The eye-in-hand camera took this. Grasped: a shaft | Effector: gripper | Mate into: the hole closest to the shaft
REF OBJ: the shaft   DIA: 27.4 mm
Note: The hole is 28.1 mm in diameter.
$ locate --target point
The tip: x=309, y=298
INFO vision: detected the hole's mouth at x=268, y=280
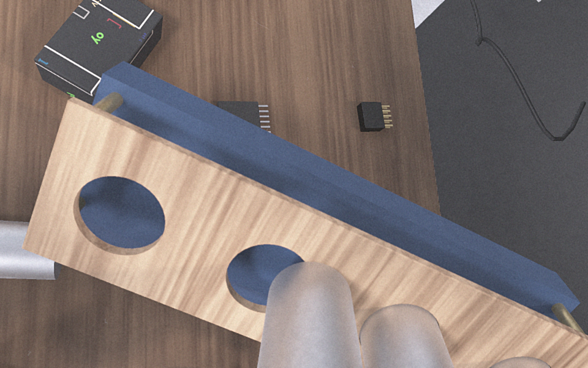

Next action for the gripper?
Tilt the shaft's back end 8° away from the viewer, pivoting on its tip. Shift the shaft 13.7 mm to the left and 5.6 mm toward the viewer. Then slide it straight in.
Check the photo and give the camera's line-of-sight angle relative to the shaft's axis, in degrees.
32
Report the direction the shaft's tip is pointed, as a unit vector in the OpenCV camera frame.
[0.03, -0.32, 0.95]
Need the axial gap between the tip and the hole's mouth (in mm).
2.0
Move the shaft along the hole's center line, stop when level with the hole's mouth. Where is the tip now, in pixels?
x=309, y=294
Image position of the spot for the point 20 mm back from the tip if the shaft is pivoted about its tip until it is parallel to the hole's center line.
x=310, y=344
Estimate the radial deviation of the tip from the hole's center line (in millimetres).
14.8
